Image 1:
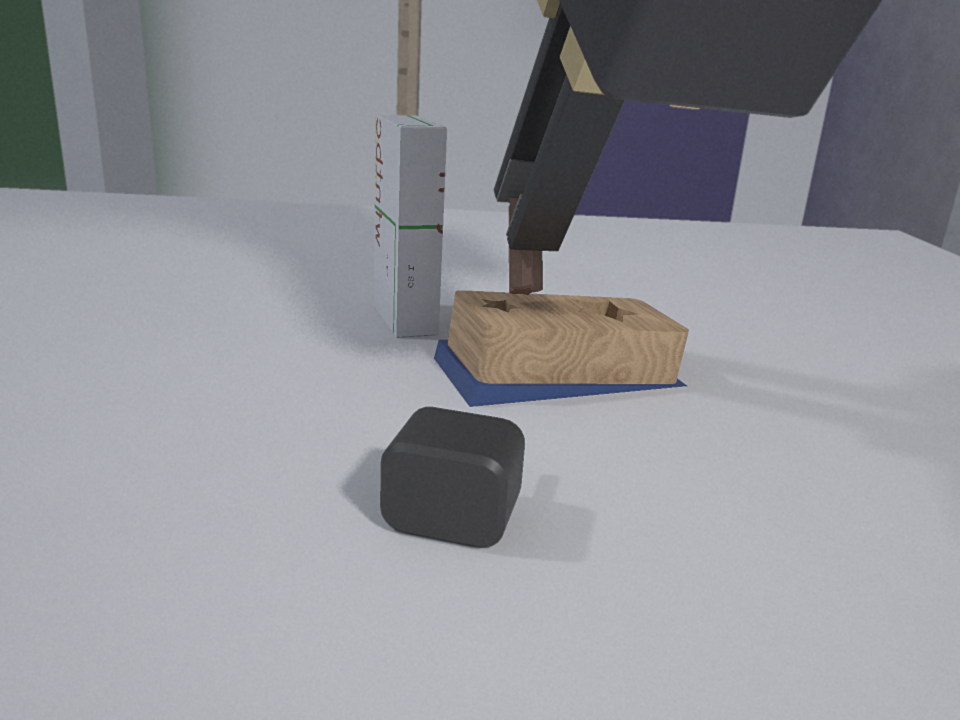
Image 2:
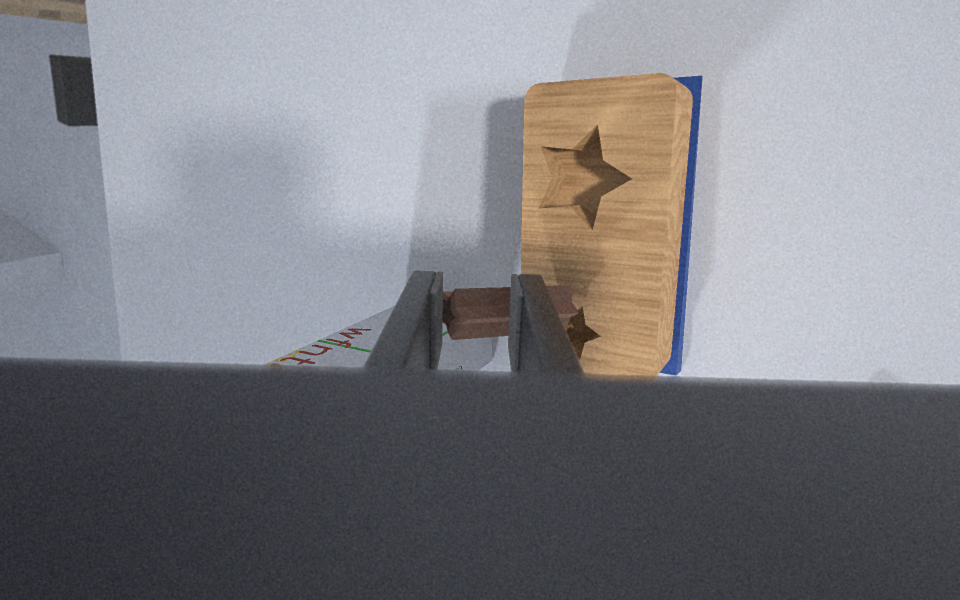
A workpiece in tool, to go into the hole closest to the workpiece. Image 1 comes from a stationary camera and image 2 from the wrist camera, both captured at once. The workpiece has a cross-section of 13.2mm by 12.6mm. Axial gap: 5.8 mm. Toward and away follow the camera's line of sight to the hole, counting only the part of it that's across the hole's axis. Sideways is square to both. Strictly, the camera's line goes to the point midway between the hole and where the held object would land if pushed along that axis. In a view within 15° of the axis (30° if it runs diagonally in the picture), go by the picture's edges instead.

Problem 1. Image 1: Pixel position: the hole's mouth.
(500, 305)
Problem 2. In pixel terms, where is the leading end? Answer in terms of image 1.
(524, 291)
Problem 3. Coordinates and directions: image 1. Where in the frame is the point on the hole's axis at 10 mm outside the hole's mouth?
(504, 279)
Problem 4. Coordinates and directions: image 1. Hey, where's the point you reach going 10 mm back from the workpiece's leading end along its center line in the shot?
(524, 266)
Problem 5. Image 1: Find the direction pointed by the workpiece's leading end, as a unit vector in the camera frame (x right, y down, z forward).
[0.00, 0.98, -0.21]
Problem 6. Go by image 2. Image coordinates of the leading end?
(566, 306)
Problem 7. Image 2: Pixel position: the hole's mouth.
(572, 331)
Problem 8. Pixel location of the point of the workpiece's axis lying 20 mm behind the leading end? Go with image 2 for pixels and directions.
(504, 309)
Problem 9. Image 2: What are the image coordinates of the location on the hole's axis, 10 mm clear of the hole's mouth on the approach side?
(559, 340)
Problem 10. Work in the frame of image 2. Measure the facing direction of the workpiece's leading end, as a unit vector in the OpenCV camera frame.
[0.89, -0.03, 0.45]
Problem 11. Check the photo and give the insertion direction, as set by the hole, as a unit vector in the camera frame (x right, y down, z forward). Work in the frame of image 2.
[0.51, -0.19, 0.84]
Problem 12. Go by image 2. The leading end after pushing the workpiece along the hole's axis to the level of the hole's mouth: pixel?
(574, 302)
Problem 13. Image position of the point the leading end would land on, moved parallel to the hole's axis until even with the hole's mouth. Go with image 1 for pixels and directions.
(522, 306)
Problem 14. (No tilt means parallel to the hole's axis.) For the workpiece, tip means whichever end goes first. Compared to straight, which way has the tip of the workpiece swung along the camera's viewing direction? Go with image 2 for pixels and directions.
Toward the camera
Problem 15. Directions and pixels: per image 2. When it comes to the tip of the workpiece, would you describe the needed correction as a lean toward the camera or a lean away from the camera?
Away
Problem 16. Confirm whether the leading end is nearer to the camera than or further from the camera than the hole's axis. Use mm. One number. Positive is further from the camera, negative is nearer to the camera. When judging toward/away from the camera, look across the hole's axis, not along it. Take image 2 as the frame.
-5.5
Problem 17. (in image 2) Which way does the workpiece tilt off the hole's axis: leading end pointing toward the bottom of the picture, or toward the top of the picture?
down
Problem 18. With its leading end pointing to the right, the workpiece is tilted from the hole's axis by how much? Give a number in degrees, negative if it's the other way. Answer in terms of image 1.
9
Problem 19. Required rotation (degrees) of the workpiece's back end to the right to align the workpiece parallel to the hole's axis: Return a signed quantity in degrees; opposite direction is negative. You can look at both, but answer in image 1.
9
